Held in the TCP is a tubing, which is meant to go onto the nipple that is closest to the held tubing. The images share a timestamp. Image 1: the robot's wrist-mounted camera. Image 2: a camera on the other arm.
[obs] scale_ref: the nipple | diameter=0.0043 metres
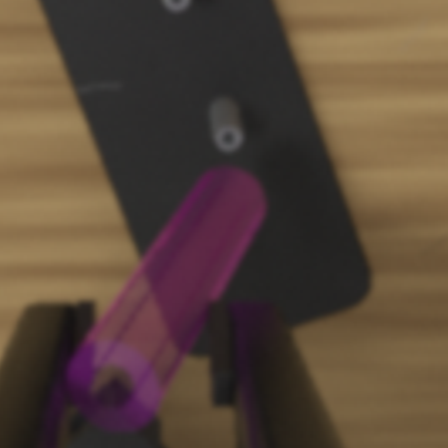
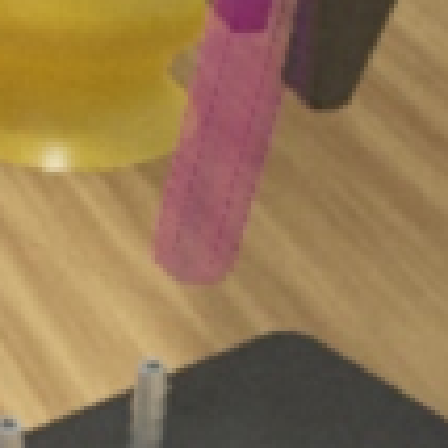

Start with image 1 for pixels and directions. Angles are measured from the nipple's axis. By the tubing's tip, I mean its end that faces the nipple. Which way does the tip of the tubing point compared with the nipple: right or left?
Right
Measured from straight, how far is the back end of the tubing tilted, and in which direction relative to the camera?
3°, toward the camera
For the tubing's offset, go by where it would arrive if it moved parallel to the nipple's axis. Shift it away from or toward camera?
Toward
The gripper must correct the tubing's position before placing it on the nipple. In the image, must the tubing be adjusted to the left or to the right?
To the right
